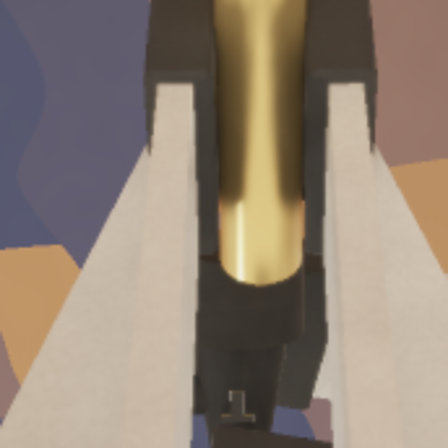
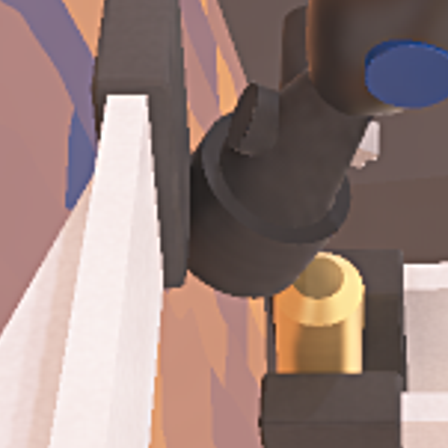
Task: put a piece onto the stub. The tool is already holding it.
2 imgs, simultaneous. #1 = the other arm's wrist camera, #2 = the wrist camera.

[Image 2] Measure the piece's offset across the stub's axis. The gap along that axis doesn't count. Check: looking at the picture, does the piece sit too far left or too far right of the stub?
Too far left
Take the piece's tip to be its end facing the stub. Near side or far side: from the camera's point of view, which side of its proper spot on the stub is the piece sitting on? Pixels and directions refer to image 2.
Far side
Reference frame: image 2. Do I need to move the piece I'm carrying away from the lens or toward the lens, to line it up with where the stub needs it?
I need to move it toward the lens.
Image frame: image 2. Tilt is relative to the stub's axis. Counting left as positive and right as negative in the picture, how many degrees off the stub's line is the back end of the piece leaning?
-26.4°
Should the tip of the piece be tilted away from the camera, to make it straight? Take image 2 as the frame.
No
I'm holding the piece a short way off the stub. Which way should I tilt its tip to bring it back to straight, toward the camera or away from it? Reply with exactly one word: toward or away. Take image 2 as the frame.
toward
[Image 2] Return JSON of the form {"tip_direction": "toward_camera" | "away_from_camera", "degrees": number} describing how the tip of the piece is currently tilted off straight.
{"tip_direction": "away_from_camera", "degrees": 3.1}
